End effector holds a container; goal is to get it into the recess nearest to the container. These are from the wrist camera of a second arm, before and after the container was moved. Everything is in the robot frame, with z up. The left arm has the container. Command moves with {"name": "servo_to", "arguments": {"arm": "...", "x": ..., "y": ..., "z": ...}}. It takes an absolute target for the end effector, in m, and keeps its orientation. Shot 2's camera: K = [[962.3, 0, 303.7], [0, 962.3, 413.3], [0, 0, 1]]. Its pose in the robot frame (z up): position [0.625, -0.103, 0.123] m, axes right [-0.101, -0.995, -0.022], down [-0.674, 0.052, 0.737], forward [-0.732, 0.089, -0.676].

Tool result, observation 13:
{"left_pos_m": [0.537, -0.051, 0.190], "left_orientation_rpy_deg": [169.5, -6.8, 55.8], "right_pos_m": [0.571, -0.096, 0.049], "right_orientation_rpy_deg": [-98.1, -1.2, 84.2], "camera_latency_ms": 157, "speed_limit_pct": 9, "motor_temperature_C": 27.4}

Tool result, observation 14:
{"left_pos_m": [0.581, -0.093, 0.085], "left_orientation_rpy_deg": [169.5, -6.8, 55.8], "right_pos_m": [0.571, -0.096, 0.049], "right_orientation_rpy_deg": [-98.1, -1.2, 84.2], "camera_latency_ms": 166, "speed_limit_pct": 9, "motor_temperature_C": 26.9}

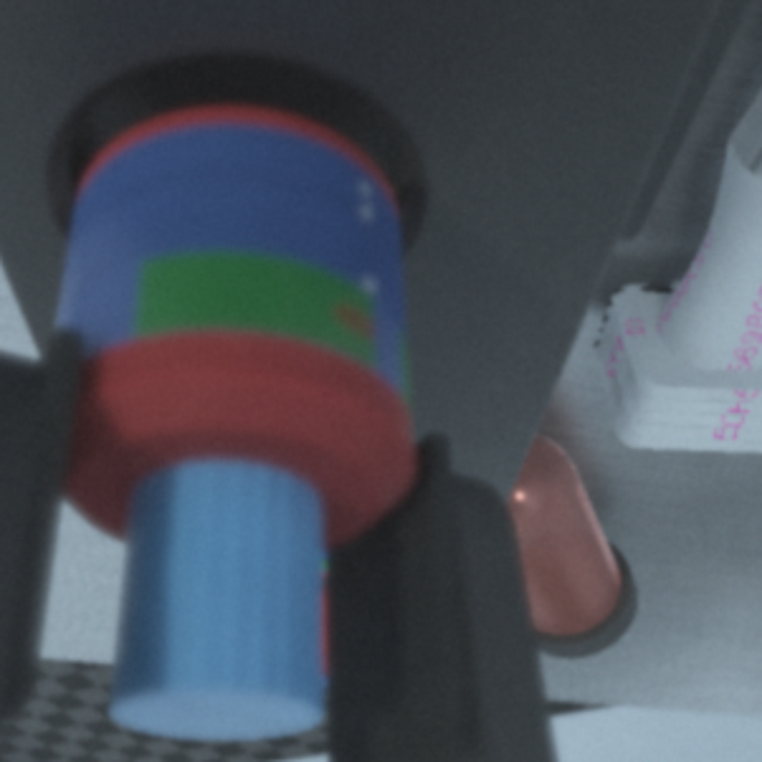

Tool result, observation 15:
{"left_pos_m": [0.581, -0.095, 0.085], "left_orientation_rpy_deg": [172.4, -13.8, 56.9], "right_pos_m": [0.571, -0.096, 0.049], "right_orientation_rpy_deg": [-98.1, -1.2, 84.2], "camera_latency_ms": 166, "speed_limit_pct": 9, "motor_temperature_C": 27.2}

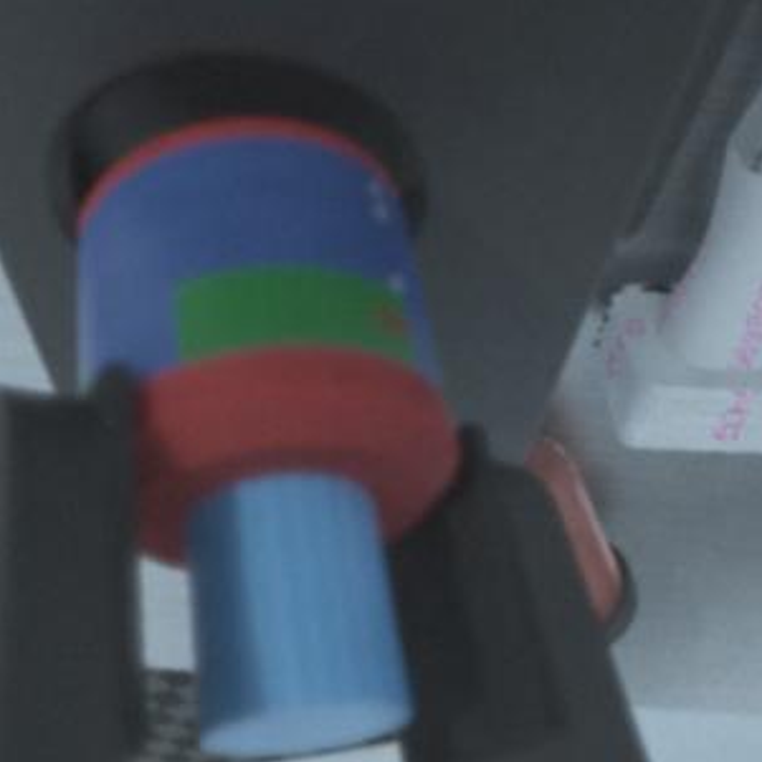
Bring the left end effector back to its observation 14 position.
{"name": "servo_to", "arguments": {"arm": "left", "x": 0.581, "y": -0.093, "z": 0.085}}

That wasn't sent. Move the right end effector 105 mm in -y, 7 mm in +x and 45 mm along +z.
{"name": "servo_to", "arguments": {"arm": "right", "x": 0.578, "y": -0.201, "z": 0.094}}
